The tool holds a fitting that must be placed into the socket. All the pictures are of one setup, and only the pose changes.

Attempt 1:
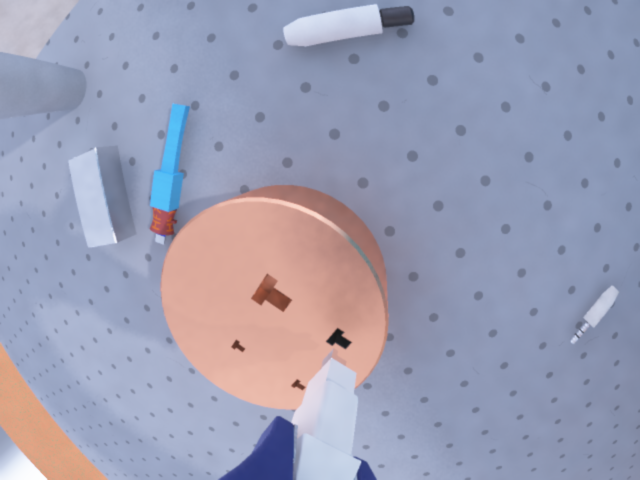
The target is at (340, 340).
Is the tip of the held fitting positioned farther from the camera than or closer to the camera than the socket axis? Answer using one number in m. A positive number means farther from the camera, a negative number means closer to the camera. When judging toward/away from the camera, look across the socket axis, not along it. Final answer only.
0.0000
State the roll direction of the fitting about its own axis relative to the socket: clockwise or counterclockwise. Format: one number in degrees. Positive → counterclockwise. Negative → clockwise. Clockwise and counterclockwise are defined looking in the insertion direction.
0
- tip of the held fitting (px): (336, 358)
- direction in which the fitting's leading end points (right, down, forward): [0.18, -0.28, 0.94]

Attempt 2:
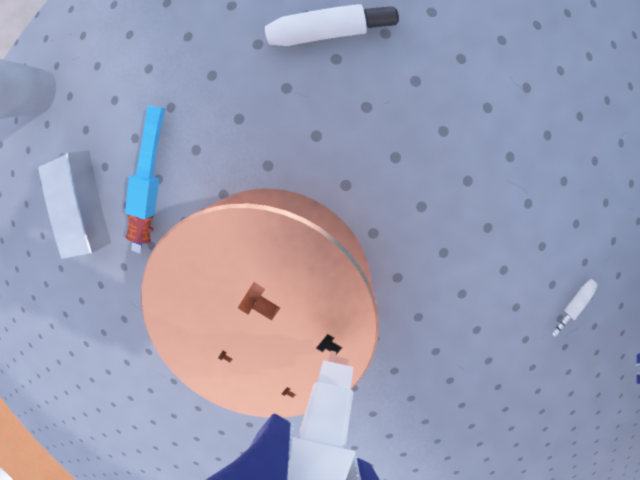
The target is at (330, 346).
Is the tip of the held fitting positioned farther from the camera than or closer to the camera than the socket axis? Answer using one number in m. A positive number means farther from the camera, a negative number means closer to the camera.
-0.0007
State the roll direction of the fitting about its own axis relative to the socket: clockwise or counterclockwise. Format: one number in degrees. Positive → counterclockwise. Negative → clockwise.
+23
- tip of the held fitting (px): (338, 360)
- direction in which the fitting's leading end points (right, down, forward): [0.18, -0.28, 0.94]

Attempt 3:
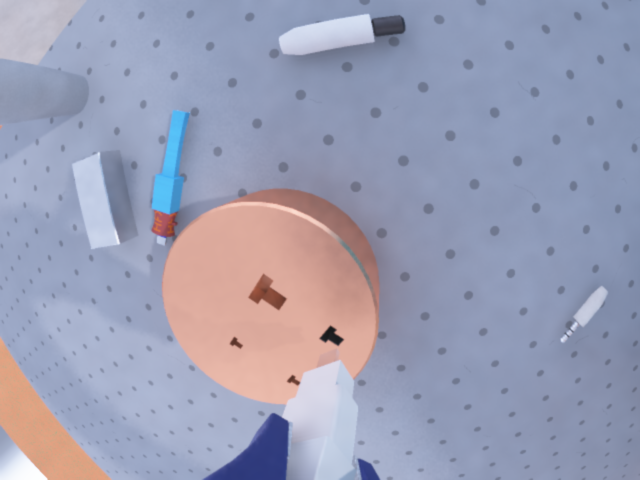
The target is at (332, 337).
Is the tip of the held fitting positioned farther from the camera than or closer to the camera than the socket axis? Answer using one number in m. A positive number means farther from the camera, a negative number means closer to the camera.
-0.0028
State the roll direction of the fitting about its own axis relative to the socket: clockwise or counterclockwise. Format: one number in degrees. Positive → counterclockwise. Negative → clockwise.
-27
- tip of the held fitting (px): (333, 358)
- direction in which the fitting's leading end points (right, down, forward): [0.18, -0.27, 0.95]

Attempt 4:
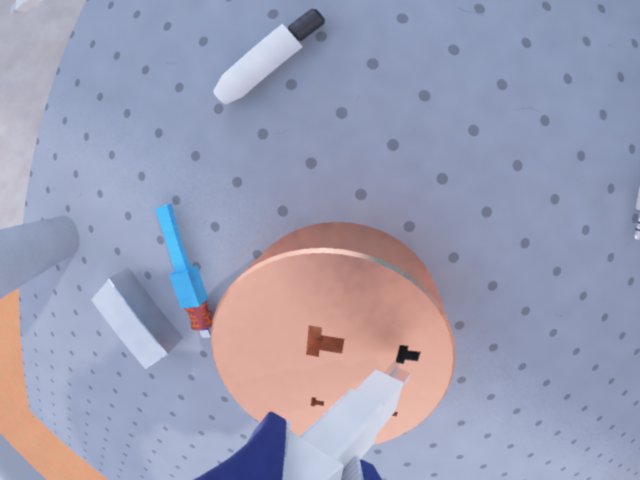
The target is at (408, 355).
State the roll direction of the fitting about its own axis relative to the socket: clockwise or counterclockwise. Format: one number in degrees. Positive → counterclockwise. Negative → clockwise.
+1
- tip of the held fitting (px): (401, 372)
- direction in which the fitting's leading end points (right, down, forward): [0.63, -0.26, 0.73]

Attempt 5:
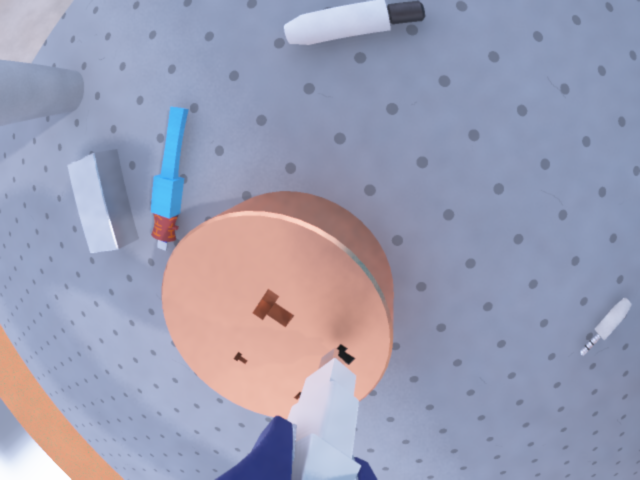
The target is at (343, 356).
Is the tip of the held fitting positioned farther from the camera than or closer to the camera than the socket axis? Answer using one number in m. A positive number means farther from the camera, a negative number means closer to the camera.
-0.0036
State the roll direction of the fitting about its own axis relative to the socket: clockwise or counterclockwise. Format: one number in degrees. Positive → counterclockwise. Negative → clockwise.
-10
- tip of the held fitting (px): (335, 358)
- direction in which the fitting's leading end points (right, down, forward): [0.18, -0.28, 0.94]

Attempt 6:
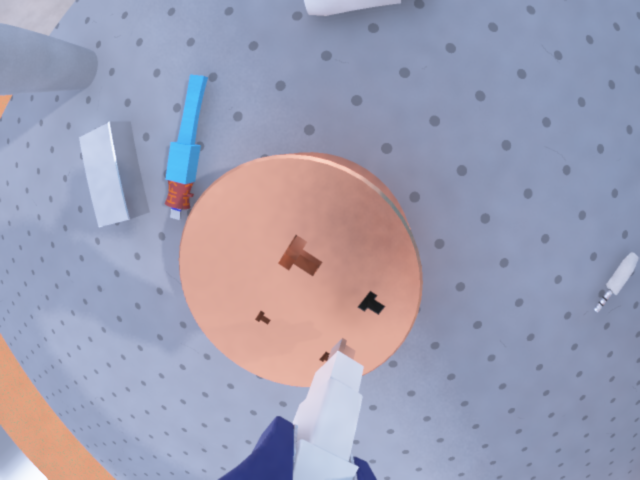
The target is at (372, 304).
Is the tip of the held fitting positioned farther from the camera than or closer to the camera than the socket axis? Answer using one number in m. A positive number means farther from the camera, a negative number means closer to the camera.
+0.0102
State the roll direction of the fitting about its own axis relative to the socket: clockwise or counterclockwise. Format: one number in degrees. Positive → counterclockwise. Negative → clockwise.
-1
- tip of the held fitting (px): (345, 347)
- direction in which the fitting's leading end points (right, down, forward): [0.25, -0.40, 0.88]

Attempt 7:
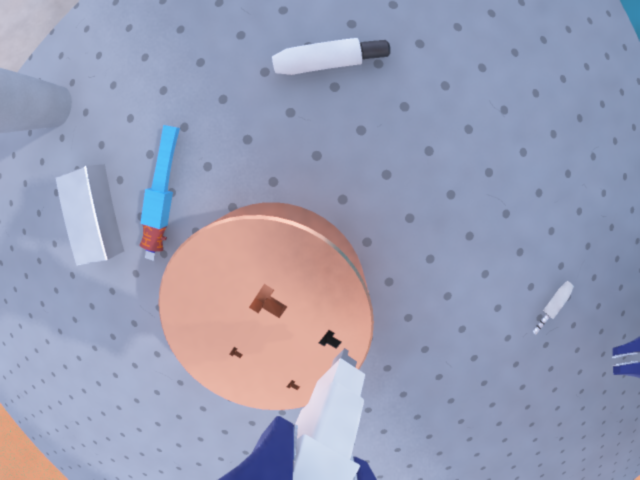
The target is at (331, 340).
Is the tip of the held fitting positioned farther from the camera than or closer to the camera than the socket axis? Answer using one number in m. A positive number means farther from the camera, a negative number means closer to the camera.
-0.0076
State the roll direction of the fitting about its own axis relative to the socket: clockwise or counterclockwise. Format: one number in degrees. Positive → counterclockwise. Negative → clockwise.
0
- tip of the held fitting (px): (346, 358)
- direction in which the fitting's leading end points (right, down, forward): [0.27, -0.30, 0.92]

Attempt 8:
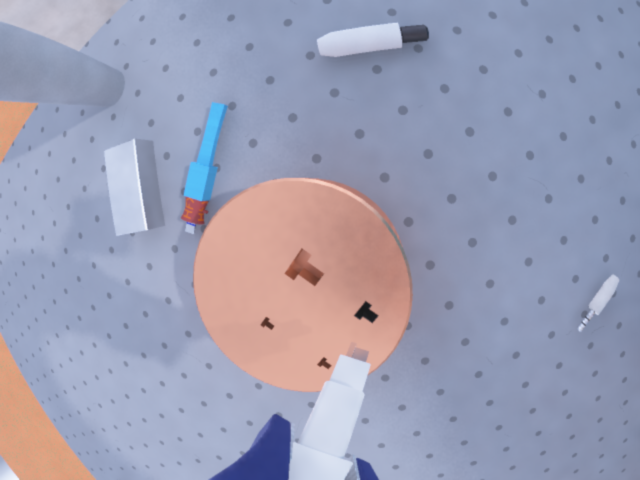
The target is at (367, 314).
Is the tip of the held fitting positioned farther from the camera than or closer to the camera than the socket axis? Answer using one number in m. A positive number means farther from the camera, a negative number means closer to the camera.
+0.0036
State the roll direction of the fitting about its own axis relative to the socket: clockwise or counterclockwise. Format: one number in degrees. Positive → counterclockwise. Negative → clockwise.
+22
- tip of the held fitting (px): (358, 351)
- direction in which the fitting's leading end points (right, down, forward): [0.33, -0.40, 0.86]
